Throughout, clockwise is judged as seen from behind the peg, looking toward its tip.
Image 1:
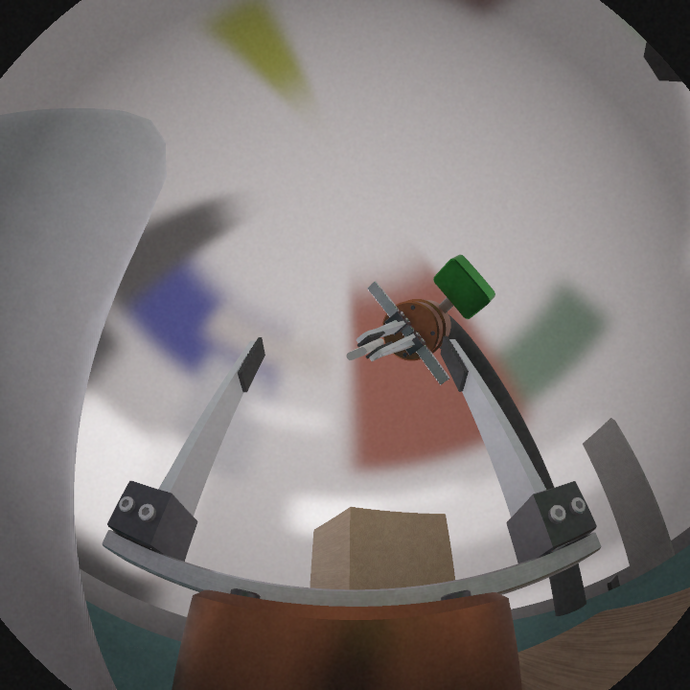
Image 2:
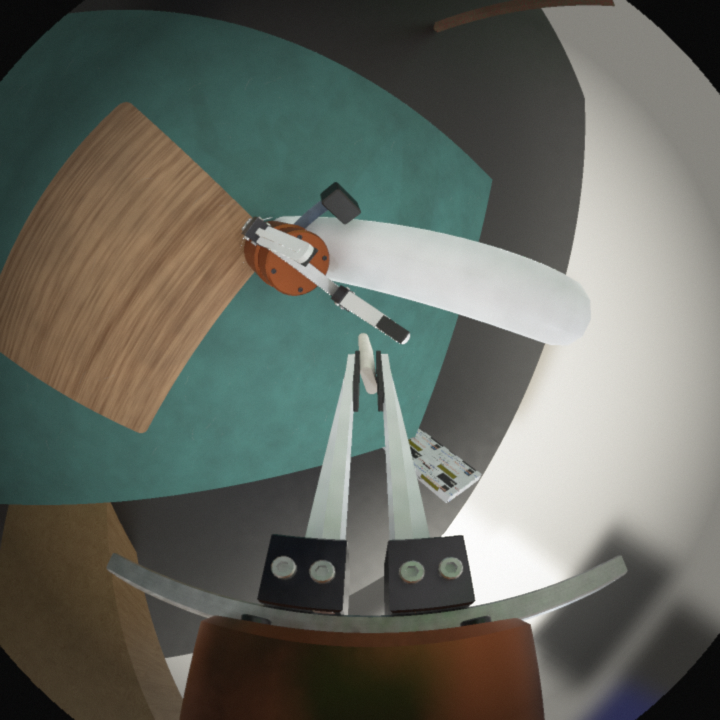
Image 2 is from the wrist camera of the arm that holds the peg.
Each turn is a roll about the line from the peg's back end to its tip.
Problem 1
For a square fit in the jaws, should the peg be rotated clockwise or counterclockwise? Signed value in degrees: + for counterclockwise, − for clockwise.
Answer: -15.5
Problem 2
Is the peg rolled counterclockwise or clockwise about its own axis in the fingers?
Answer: Counterclockwise
